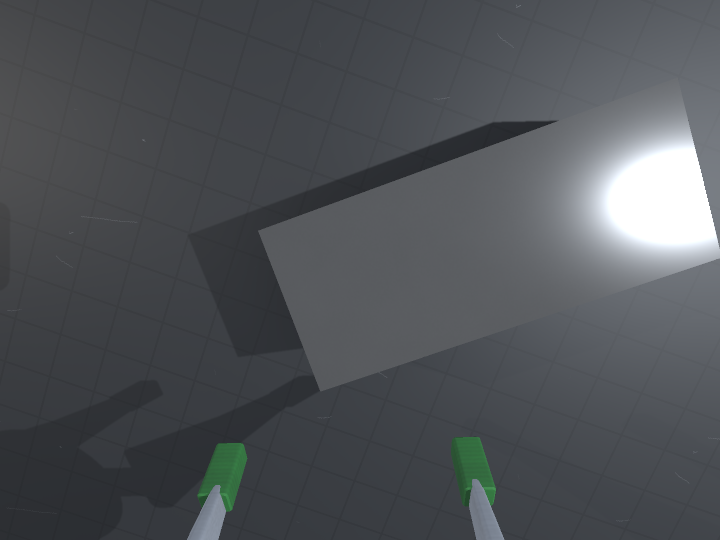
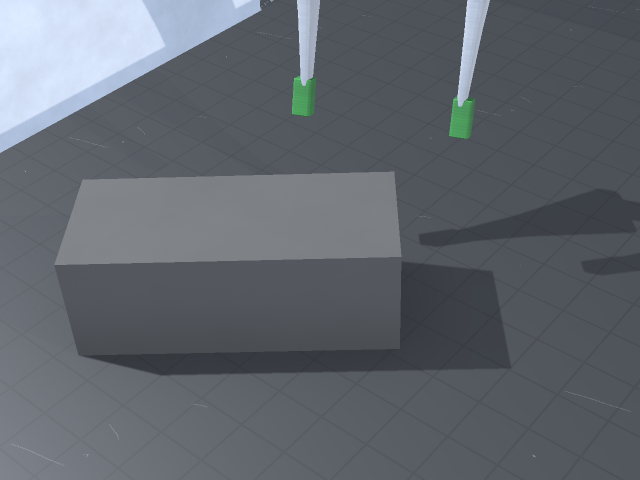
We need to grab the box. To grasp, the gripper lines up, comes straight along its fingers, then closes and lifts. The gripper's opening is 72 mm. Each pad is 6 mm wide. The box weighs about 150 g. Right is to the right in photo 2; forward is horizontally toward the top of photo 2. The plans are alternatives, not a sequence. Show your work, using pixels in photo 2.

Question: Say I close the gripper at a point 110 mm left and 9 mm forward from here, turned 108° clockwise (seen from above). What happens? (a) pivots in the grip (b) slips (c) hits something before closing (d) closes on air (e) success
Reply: Open fingertips: (112, 156) and (209, 92)
Their height above the table: 76 mm
Way in: clear.
Between the pads: nothing. They close 18 mm short of it.
Answer: d

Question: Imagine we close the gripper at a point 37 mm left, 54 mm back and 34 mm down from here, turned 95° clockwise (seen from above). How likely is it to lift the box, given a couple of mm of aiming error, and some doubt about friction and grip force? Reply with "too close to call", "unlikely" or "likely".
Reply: Open fingertips: (277, 295) and (336, 205)
Their height above the table: 42 mm
Way in: a finger hits the box at (355, 182).
Answer: unlikely

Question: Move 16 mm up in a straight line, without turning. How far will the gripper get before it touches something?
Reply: Path of the gripper's tip: (379, 125) to (379, 97)
Height above the table: 76 mm to 92 mm
Nothing is in the way.
Answer: All the way

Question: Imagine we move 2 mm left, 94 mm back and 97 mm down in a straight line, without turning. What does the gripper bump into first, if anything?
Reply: Path of the gripper's tip: (379, 125) to (383, 395)
Height above the table: 76 mm to -21 mm
After 34 mm, a finger hits the box at (307, 182).
Answer: The box
